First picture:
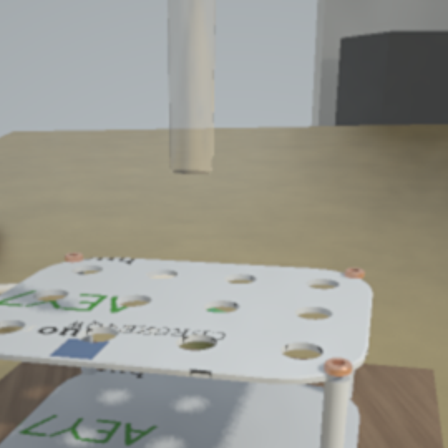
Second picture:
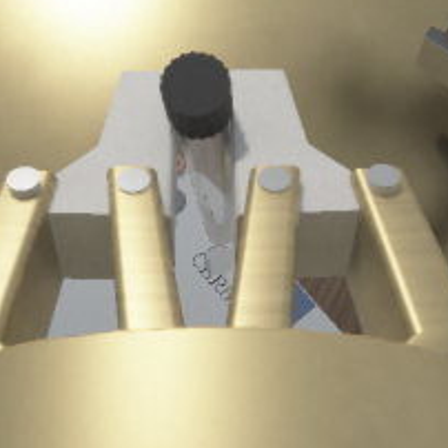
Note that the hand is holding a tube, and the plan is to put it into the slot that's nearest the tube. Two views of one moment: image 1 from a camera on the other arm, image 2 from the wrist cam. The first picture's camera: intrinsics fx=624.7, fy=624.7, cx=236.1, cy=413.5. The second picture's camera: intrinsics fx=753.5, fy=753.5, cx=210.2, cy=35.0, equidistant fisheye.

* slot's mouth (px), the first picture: [196, 342]
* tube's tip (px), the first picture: [190, 172]
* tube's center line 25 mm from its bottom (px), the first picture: [191, 19]
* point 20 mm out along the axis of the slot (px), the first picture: [193, 251]
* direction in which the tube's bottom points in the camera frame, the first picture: [-0.04, 0.89, 0.46]
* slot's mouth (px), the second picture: [219, 260]
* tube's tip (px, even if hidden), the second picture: [221, 230]
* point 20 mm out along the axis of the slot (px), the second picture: [220, 244]
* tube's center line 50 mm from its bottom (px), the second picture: [209, 166]
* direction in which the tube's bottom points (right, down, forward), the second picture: [0.06, 0.48, 0.88]
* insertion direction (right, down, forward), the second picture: [-0.01, 0.48, 0.87]
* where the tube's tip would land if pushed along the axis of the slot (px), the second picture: [219, 259]
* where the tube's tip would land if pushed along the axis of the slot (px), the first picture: [197, 342]
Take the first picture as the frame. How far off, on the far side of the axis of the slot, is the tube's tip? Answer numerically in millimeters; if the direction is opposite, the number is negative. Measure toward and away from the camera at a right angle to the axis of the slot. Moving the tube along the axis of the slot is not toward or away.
0
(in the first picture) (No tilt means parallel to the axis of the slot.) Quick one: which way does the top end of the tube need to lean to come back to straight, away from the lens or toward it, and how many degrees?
Toward the lens, 2°
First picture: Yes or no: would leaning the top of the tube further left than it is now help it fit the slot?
yes
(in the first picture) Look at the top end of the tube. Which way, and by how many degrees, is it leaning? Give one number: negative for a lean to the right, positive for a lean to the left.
-3°
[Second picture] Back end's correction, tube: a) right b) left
a
